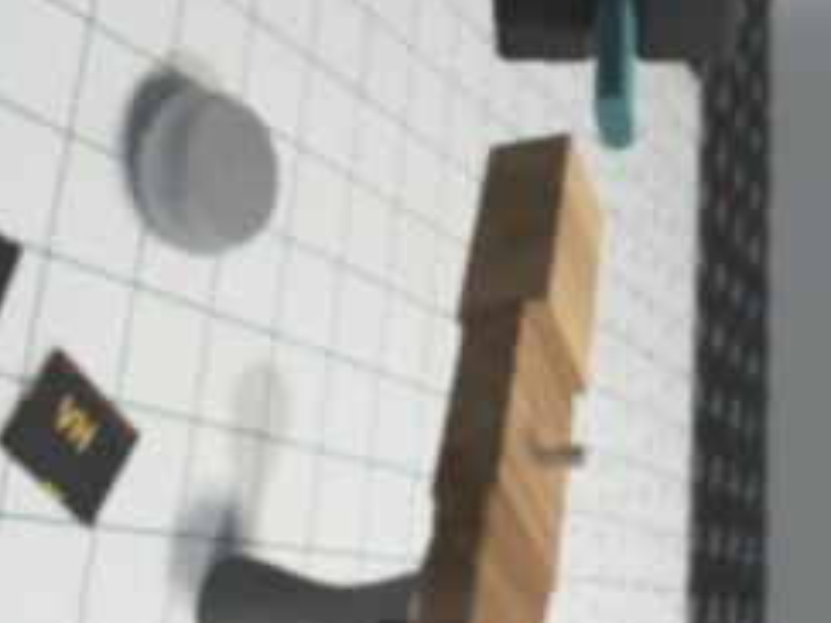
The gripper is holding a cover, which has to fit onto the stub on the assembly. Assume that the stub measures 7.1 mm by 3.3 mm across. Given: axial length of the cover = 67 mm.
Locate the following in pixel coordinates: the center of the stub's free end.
[614, 124]
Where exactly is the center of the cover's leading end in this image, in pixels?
[547, 183]
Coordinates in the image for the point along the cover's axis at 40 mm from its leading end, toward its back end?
[495, 540]
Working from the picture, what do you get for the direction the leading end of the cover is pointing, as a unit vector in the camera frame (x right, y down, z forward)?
[0.06, -0.68, 0.73]
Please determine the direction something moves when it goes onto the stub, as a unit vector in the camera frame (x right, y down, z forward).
[0.01, -0.75, 0.66]
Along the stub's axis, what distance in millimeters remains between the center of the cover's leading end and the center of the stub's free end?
2.2 mm
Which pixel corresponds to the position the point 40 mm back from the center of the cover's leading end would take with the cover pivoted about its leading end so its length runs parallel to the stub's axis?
[526, 568]
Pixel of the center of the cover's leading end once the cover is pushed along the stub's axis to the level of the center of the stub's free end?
[548, 166]
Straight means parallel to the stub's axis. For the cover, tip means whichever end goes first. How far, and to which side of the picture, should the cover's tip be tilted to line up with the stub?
3° to the left
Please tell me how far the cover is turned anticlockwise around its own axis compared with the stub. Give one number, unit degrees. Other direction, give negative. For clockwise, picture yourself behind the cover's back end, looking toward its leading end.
6
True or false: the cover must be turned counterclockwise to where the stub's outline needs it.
False
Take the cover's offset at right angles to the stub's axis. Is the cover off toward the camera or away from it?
away
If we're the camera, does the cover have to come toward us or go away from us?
toward us
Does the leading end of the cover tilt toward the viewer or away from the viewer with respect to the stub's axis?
away
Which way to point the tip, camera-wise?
Toward the camera.
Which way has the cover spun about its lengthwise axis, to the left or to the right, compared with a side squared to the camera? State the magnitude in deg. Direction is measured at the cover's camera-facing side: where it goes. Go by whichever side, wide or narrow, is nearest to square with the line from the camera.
left, 24°
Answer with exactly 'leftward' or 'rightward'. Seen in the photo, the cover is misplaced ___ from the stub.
leftward
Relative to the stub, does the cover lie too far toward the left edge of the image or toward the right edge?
It lies too far toward the left edge.
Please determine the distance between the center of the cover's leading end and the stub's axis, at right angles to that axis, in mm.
8.7 mm
